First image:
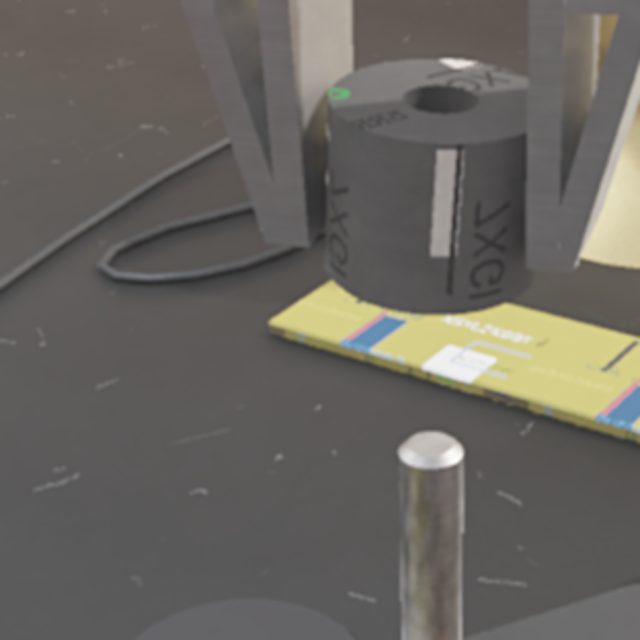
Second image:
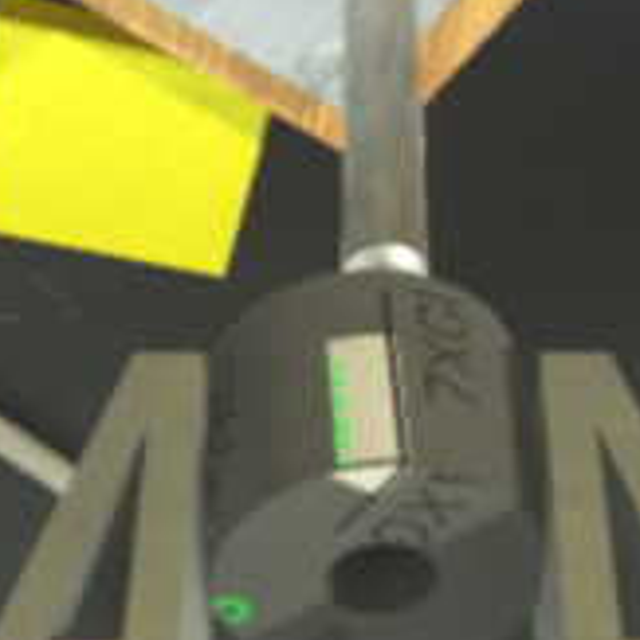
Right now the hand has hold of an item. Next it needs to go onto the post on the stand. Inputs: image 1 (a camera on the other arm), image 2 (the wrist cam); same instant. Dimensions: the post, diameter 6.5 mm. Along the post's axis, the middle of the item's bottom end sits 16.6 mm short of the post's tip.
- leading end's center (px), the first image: (429, 266)
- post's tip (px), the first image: (430, 444)
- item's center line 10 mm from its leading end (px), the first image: (436, 172)
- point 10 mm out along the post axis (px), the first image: (430, 357)
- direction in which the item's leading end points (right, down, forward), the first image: [-0.01, 0.80, 0.60]
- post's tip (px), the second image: (385, 285)
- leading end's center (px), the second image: (362, 381)
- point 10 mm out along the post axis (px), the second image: (386, 378)
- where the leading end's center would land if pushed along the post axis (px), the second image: (361, 221)
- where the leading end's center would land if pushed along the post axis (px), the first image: (430, 411)

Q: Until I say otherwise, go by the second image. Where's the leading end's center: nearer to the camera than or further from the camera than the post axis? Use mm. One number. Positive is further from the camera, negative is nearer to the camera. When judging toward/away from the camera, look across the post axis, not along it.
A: -6.4

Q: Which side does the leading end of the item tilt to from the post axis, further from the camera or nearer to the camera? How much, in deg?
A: 1 degree nearer

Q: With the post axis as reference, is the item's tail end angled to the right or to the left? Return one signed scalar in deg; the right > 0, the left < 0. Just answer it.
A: 4

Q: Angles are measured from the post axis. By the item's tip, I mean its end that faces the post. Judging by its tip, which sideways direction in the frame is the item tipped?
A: Left
